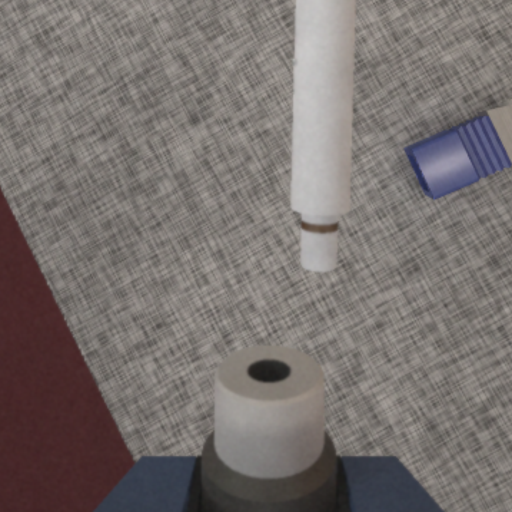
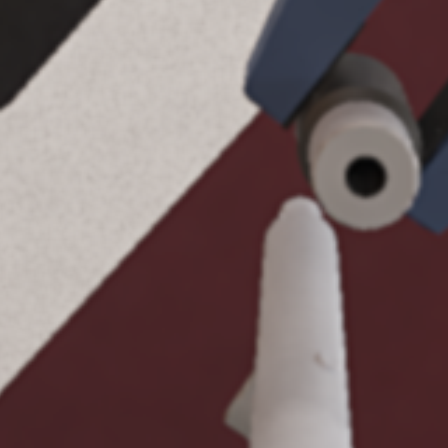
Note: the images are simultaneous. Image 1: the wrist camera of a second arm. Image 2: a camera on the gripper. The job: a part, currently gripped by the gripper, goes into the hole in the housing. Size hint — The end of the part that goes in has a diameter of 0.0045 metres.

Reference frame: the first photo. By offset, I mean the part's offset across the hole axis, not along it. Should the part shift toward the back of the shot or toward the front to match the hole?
Toward the front
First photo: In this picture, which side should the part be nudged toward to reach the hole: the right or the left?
It should be nudged toward the left.
